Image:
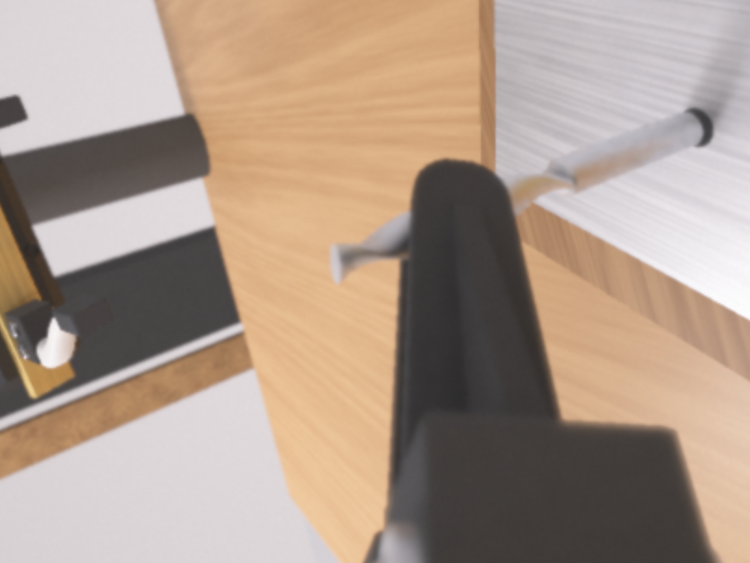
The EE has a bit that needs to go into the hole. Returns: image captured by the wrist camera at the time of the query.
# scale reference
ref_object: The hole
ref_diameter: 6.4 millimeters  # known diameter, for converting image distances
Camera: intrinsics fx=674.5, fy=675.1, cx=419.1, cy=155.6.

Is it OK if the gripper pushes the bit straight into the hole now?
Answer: Yes. It's lined up and straight, so guide it straight in.
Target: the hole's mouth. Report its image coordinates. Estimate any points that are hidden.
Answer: (695, 127)
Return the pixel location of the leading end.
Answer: (688, 128)
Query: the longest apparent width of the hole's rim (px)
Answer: 41
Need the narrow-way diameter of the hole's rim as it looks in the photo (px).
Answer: 34
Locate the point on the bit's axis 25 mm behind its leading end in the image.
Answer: (573, 173)
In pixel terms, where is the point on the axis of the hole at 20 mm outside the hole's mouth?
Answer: (606, 162)
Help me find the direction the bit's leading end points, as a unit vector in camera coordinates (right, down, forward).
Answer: [0.83, -0.26, 0.49]
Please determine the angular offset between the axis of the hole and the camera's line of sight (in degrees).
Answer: 39
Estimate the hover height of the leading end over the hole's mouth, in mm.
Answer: 1
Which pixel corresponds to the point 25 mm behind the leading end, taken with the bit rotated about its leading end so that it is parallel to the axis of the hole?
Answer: (572, 173)
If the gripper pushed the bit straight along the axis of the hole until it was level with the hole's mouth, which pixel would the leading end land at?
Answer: (694, 126)
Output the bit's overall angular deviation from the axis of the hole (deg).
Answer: 0
